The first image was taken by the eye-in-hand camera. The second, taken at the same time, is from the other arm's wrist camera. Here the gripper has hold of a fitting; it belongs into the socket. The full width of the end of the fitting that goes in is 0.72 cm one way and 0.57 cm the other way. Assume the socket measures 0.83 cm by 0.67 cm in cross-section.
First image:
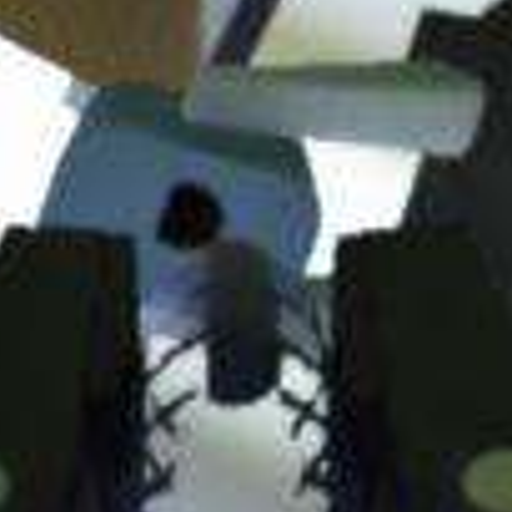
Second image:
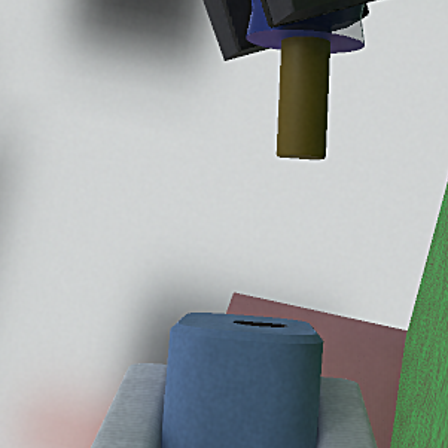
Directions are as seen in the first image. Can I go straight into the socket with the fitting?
Not yet. Roll the fitting 18.1 deg clockwise, as seen from its back end. Move the fitting 4.5 mm left and 3.0 mm to the far side. Then slide it straight in.
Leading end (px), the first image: (230, 271)
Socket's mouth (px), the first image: (185, 217)
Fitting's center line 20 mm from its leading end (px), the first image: (233, 367)
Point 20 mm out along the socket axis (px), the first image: (179, 280)
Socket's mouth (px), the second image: (260, 323)
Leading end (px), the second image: (301, 157)
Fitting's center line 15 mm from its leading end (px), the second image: (305, 55)
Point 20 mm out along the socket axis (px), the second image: (270, 189)
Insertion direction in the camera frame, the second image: [-0.08, 1.00, -0.06]
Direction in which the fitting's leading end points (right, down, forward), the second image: [-0.04, 1.00, -0.04]
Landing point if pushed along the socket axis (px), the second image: (288, 328)
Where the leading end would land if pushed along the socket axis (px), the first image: (229, 194)
